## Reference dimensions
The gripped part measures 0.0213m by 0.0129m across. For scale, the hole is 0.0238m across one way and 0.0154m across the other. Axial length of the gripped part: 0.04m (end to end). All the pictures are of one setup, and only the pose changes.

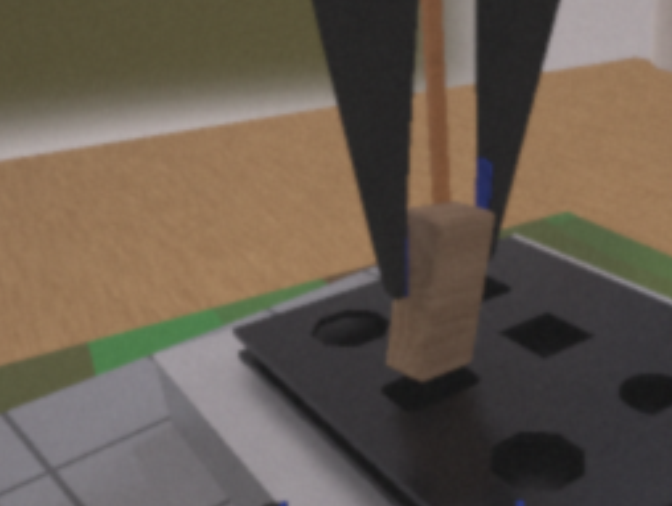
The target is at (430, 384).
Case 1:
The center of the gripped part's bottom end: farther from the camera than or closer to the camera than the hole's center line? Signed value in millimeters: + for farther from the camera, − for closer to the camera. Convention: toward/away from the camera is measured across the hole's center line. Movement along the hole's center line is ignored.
2
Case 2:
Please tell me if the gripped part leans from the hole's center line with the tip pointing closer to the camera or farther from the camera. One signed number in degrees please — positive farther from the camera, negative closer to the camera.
-7

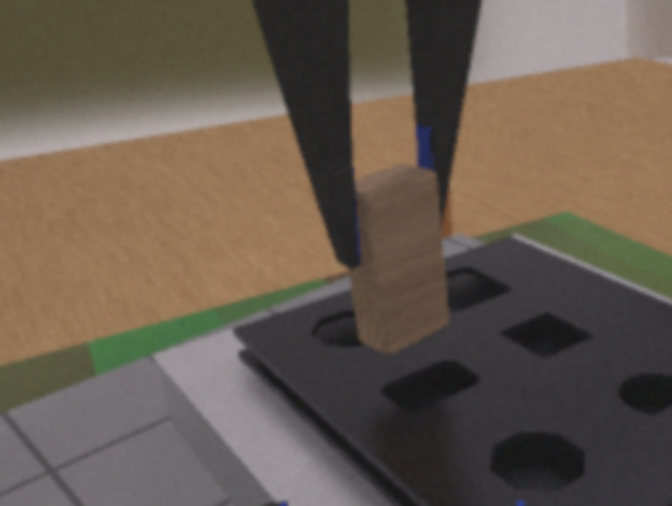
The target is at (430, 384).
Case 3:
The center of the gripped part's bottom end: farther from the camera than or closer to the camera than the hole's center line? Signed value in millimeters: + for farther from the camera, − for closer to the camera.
5
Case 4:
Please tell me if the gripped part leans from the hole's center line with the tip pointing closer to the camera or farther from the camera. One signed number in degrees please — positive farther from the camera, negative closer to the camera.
-1

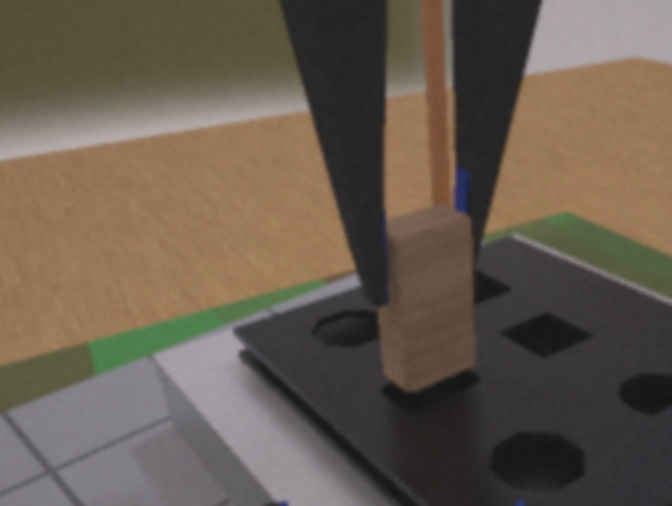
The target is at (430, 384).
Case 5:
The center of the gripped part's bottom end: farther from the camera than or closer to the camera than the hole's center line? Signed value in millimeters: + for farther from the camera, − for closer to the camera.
0
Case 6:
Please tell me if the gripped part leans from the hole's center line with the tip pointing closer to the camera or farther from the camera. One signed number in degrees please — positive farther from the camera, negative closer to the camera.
0

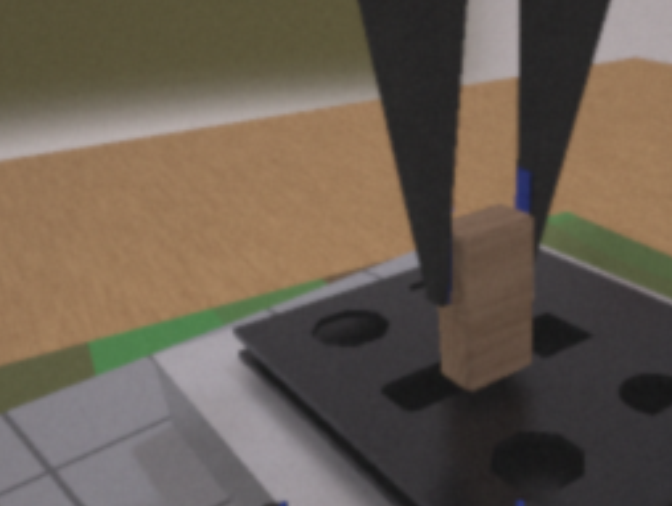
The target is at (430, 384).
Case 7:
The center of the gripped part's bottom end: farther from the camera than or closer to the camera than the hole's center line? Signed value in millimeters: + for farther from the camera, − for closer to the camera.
1
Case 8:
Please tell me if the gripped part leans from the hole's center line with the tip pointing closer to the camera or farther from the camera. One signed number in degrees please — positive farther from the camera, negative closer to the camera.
1

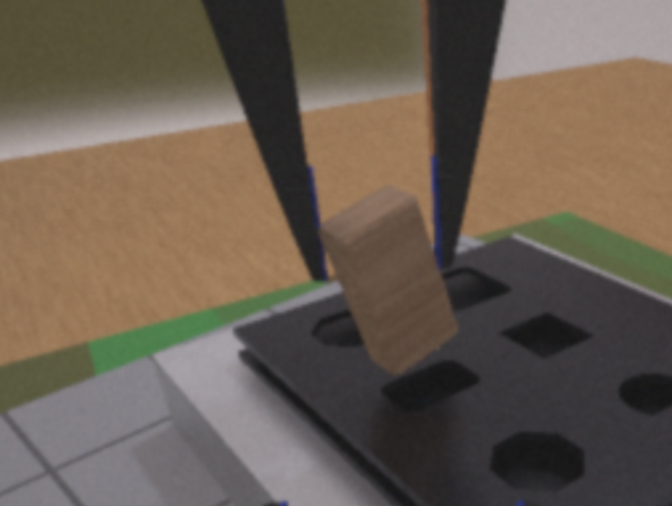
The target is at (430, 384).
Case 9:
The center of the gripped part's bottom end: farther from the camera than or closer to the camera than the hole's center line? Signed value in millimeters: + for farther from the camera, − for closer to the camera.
5
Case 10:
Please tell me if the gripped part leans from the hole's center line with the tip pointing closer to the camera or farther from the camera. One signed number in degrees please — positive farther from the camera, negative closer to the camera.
9

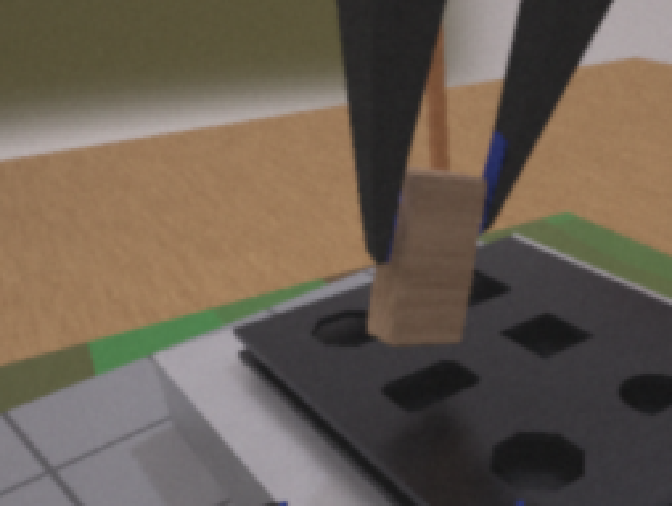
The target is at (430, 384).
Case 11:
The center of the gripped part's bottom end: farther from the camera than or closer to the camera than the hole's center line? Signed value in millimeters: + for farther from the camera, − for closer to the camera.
-2
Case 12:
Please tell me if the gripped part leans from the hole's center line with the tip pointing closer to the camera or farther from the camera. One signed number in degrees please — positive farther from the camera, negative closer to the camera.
-13

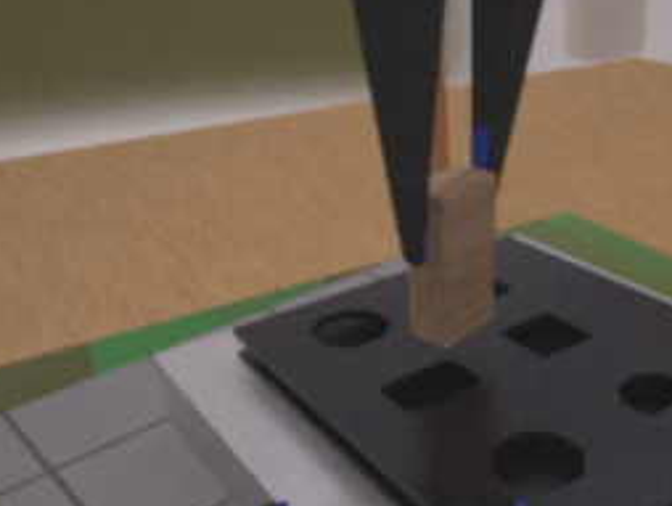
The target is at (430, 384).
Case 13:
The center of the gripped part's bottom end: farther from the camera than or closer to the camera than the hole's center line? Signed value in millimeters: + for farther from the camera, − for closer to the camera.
12
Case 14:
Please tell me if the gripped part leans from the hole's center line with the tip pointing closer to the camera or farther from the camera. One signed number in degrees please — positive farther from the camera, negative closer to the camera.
2

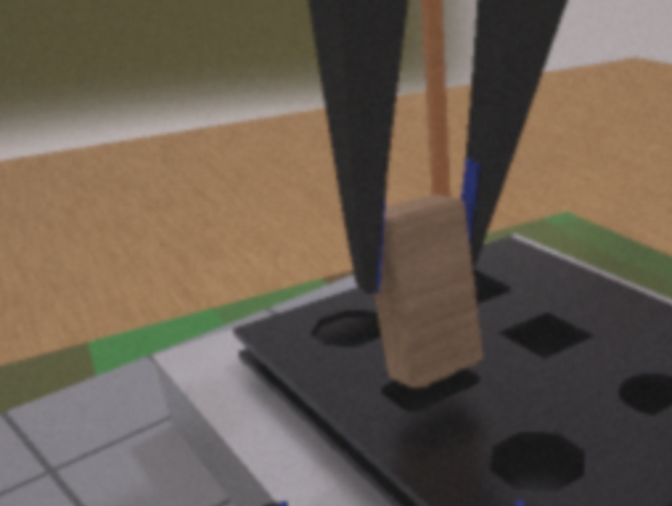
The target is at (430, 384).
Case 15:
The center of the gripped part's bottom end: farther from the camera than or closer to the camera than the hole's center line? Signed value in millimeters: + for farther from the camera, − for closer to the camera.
-7
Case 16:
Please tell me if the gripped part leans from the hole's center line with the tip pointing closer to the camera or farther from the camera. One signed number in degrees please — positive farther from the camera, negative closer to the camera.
-8
